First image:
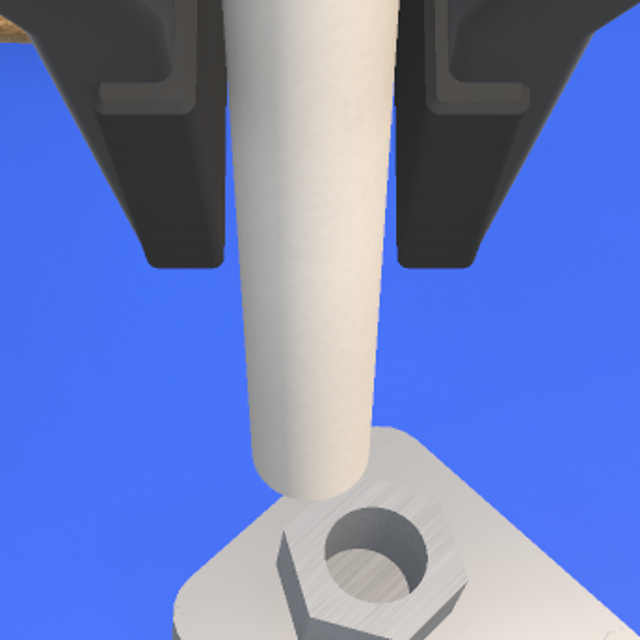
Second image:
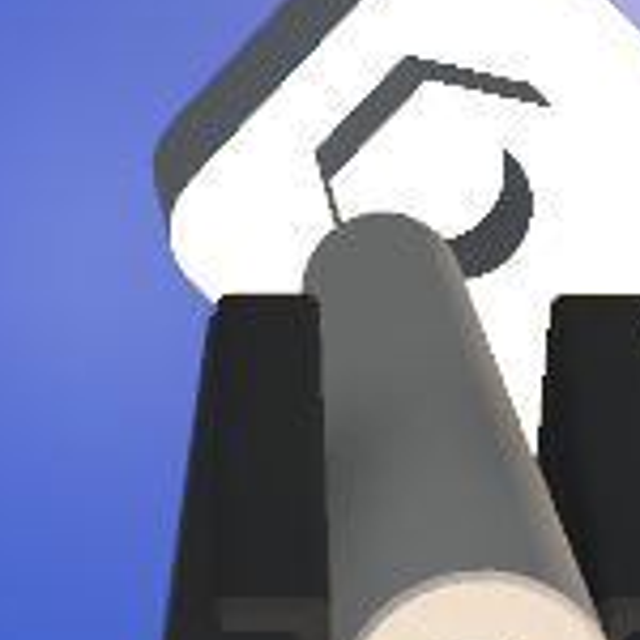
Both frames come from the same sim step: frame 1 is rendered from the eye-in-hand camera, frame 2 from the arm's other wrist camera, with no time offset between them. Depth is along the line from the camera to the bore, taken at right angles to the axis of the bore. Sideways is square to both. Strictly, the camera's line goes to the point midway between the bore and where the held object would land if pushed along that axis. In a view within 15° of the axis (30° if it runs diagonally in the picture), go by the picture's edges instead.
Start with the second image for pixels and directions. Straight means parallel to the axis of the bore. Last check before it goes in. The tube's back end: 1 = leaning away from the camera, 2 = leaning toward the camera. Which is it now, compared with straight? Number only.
2
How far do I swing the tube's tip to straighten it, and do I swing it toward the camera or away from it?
8°, toward the camera
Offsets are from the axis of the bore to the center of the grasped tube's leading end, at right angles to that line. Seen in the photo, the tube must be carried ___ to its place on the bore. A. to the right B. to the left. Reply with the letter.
A
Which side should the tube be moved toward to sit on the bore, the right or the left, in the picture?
right
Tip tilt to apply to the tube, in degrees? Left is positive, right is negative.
+3°
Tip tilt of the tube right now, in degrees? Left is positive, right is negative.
-3°
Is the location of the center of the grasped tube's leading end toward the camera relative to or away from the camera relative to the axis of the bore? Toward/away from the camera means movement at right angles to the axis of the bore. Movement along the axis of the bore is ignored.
toward
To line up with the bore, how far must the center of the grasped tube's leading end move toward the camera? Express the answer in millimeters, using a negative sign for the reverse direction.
-5.8
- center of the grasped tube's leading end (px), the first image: (310, 450)
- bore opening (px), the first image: (376, 554)
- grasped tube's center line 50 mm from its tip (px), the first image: (310, 57)
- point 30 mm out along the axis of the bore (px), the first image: (422, 430)
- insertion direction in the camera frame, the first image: [-0.11, 0.47, 0.88]
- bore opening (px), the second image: (460, 209)
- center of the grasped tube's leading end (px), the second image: (381, 291)
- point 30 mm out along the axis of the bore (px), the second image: (538, 320)
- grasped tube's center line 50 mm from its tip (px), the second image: (426, 483)
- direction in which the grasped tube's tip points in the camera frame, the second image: [0.00, -0.30, 0.95]
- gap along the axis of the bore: 23.7 mm
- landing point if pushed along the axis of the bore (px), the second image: (336, 206)
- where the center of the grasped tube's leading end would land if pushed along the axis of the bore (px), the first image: (288, 546)
